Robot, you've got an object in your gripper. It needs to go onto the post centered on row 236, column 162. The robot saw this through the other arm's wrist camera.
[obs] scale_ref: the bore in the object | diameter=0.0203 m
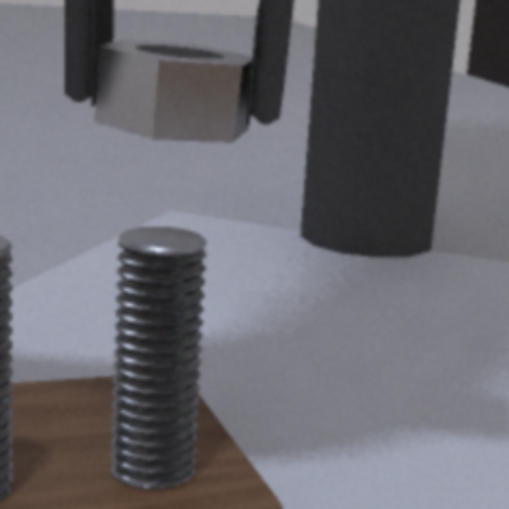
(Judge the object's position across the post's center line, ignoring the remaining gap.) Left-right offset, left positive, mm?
-1 mm
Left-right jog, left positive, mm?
1 mm
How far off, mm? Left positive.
-1 mm
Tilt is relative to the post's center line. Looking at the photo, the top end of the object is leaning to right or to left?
right
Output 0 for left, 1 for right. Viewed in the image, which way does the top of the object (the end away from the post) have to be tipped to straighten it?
0
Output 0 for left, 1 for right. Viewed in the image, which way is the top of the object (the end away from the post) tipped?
1
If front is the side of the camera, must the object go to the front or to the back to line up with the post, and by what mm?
To the front, 20 mm.
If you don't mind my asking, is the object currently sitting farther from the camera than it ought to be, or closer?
farther
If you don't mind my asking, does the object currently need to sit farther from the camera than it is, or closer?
closer
